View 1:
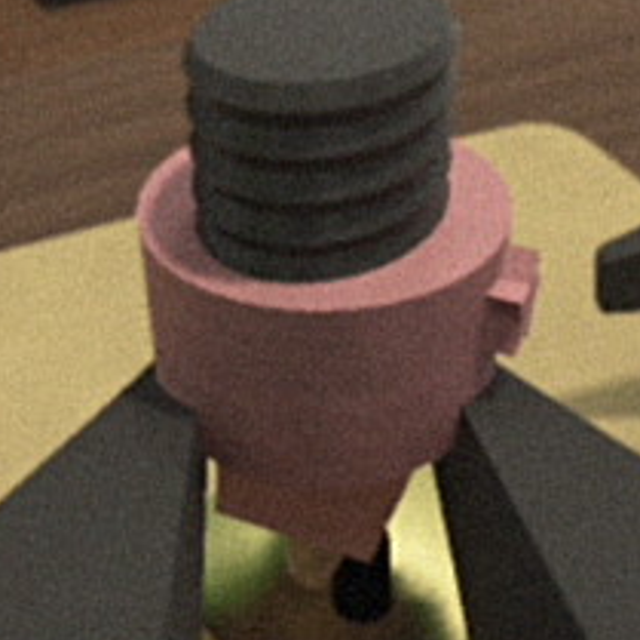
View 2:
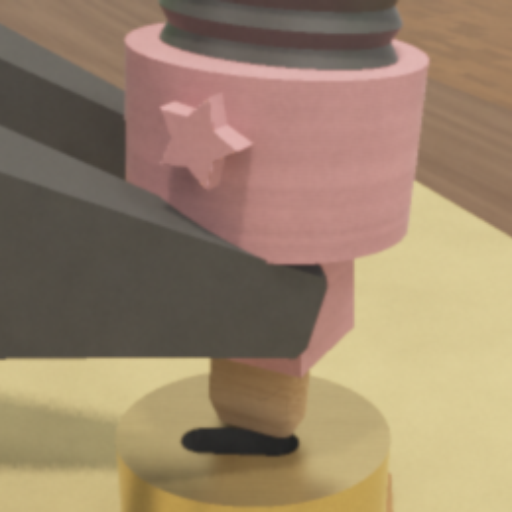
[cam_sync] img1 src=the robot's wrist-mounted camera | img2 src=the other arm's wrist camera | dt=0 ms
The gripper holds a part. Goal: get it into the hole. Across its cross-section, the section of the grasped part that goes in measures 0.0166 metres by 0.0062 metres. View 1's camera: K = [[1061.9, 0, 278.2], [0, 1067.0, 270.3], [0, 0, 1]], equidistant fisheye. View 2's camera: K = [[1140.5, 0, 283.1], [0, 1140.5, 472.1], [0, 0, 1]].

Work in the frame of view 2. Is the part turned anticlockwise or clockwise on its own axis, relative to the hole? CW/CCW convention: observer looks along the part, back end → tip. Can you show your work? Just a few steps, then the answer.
Across its tip, its midline runs from (220, 413) to (292, 433)
Matched to the hole, that would run from (215, 420) to (296, 426)
So it's rolled about 21° clockwise
So: clockwise
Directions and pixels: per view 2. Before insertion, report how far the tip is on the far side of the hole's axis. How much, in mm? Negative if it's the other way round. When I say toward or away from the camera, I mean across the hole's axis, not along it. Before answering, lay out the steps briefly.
View 2: tip at (256, 423), hole at (240, 441)
View 1: tip at (325, 553), hole at (362, 568)
Let g be the gap along the axis, d the offset away from view 2's camera, and s the offset to the right in view 2
s ≈ 2.5 mm
In view 2 it looks 2.9 mm out along the axis: 0.86 g + 0.51 d = 2.9
In view 1 it looks -5.4 mm across the axis (right is positive): -0.99 d - 0.15 s = -5.4
Solving: g = 0.4 mm, d = 5.1 mm
So: 5.1
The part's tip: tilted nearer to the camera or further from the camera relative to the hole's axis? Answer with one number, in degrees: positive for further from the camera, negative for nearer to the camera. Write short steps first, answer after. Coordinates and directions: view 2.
Tip at (256, 423)
50 mm back along its center line: (273, 107)
If it were straight, that would be at (256, 109)
The difference has a component of 1.9 px further from the camera
At about 1.87 px/mm, that's 1.9 / 1.87 = 1.0 mm
Its back end leans asin(1.0 / 50) = 1° that way, so its tip points nearer to the camera
So: -1
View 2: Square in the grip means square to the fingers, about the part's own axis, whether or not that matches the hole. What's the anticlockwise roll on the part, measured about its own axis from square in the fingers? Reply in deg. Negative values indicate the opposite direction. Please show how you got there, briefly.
Across its tip, its midline runs from (220, 413) to (292, 433)
Square in the fingers, that would run from (215, 421) to (296, 424)
So it's rolled about 26° clockwise
So: -26
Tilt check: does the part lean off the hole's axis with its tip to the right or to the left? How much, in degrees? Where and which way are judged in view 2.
left, 3°
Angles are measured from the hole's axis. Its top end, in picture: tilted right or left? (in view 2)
right
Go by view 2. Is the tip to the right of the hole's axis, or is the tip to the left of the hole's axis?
right
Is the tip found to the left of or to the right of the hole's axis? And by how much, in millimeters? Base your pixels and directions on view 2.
right, 2.5 mm
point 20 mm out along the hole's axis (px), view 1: (369, 474)
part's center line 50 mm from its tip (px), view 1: (325, 259)
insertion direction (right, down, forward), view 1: [0.01, 0.80, 0.60]
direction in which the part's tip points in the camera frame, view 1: [0.03, 0.83, 0.56]
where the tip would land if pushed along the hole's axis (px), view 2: (256, 425)
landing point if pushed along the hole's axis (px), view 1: (325, 555)
